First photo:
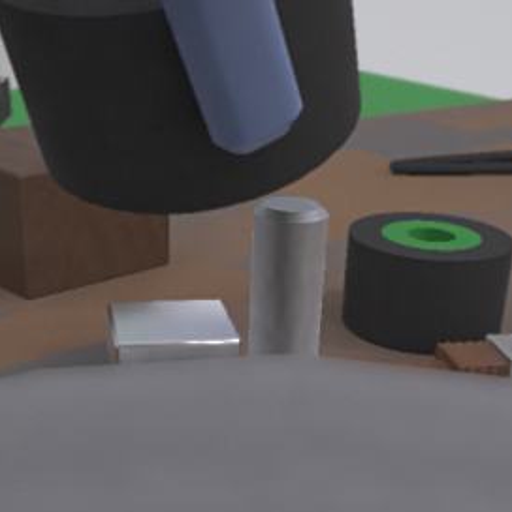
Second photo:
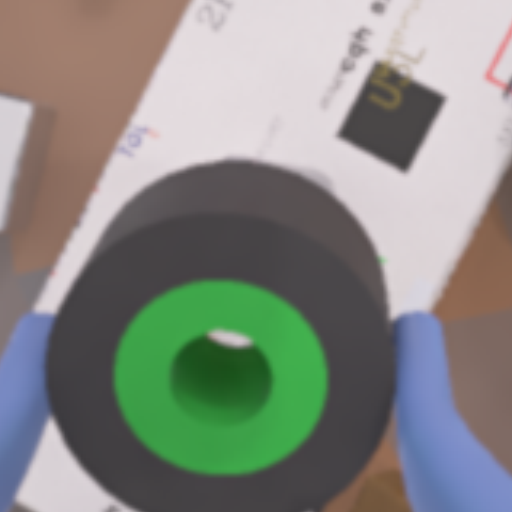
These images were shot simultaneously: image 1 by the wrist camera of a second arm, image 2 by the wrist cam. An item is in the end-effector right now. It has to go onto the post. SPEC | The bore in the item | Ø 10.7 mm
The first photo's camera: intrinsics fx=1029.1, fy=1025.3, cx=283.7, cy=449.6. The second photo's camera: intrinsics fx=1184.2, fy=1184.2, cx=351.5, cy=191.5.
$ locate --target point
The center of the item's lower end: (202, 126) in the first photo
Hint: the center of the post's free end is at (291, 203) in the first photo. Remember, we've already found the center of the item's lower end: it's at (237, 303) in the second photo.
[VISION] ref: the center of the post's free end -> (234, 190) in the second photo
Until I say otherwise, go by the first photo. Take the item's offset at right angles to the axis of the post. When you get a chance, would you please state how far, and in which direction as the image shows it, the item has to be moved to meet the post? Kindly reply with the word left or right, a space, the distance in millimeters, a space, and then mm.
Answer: right 10.9 mm
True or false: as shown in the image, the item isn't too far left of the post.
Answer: False
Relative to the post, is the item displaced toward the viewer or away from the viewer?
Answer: Toward the viewer
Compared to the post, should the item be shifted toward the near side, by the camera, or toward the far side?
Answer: Toward the far side, 9.2 mm.
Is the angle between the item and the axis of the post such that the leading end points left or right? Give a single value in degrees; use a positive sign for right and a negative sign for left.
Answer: 11.1
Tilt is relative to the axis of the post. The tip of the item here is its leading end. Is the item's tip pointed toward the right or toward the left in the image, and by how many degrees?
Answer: Toward the right, 11.1°
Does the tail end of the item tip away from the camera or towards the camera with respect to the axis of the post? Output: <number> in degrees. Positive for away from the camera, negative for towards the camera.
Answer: -18.2
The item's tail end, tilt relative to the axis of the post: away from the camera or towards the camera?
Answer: towards
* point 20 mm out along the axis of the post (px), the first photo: (300, 34)
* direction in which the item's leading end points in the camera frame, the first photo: [0.14, 0.68, 0.72]
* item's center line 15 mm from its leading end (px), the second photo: (226, 355)
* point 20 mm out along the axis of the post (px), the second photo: (183, 186)
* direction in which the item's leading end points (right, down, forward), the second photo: [-0.01, -0.28, 0.96]
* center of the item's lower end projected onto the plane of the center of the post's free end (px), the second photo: (261, 297)
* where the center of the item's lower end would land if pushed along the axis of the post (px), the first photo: (201, 220)
